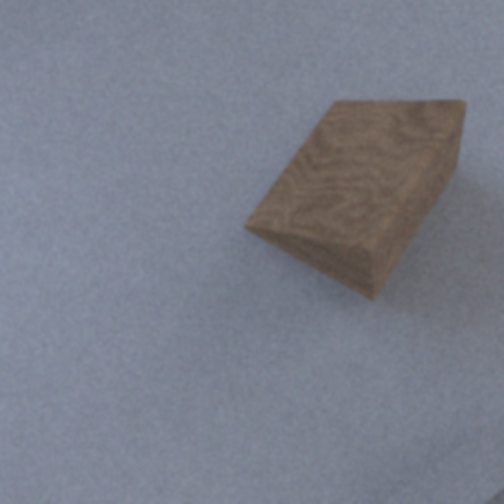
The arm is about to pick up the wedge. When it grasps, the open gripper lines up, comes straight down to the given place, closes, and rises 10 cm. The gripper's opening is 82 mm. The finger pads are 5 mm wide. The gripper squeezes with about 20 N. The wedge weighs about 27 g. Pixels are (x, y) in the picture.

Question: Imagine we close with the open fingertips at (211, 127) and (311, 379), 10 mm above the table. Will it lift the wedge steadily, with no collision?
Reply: No.
